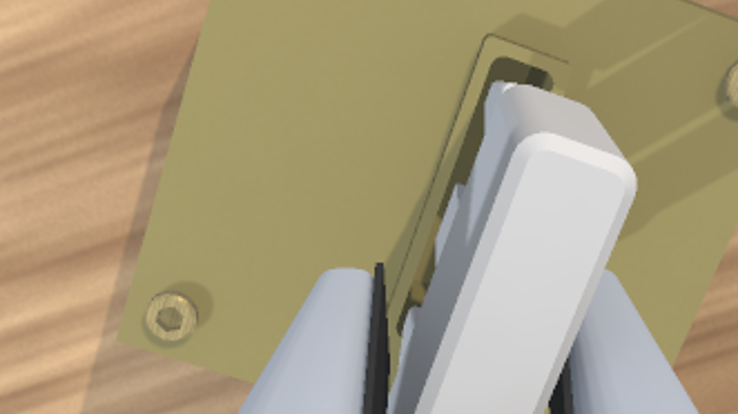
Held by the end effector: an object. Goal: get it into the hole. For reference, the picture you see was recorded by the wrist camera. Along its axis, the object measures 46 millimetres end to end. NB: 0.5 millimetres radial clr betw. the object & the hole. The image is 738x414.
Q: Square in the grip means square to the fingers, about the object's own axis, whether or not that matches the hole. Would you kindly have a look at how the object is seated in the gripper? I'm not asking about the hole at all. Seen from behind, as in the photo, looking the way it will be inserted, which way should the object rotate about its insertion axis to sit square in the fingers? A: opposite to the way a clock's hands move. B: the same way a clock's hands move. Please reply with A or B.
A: A

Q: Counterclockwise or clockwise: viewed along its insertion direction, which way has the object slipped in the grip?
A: It has slipped clockwise in the grip.

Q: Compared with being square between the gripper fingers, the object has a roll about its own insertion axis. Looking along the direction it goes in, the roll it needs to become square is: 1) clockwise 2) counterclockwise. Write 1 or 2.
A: 2
